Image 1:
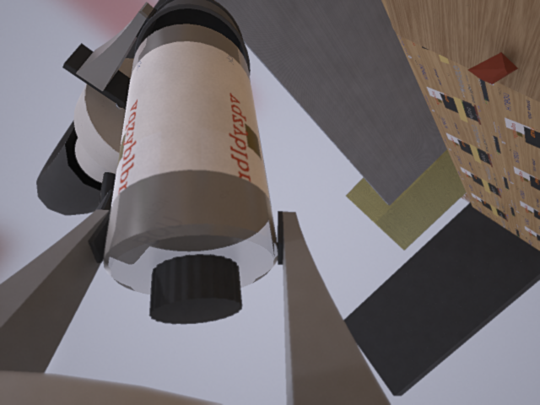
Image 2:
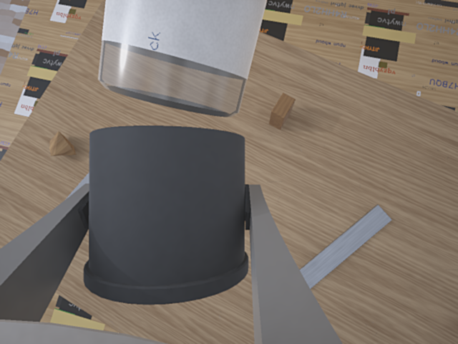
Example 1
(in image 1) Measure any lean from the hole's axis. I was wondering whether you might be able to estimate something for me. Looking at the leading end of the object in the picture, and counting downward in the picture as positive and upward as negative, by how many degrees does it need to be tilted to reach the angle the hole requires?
+21.2°
